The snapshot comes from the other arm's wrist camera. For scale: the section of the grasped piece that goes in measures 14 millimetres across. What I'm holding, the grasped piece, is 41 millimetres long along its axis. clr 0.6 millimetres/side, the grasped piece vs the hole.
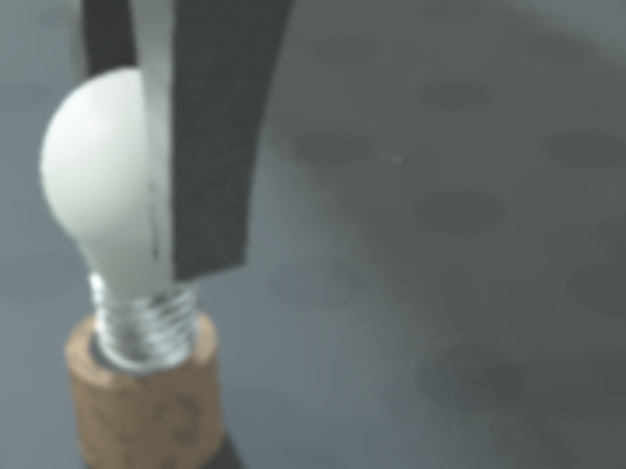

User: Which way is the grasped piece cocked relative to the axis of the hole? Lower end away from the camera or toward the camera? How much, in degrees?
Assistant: Away, 10°

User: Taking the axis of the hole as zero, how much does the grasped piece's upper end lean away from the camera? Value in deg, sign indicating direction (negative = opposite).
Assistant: -10

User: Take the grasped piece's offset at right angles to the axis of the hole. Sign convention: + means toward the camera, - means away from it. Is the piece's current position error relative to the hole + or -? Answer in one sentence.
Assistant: The error is +.

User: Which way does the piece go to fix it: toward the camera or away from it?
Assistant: Away from the camera, 4.9 mm.

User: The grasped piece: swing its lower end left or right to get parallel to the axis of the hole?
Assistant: Right

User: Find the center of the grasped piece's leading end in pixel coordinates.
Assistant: (149, 336)

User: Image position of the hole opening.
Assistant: (140, 342)

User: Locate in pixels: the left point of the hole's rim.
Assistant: (87, 348)

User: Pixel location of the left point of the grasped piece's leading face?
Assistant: (100, 341)

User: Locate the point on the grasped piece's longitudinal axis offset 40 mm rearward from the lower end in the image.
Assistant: (135, 93)

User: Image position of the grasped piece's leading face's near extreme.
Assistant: (153, 373)

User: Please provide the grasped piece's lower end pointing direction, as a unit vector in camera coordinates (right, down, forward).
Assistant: [0.04, 0.82, 0.57]

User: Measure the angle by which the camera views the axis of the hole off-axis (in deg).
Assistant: 55°

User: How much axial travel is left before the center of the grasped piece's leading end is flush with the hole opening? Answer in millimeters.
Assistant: 4.2 mm

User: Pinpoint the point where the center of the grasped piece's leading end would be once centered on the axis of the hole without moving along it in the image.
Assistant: (137, 317)

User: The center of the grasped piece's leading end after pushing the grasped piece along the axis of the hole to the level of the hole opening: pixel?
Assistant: (152, 362)
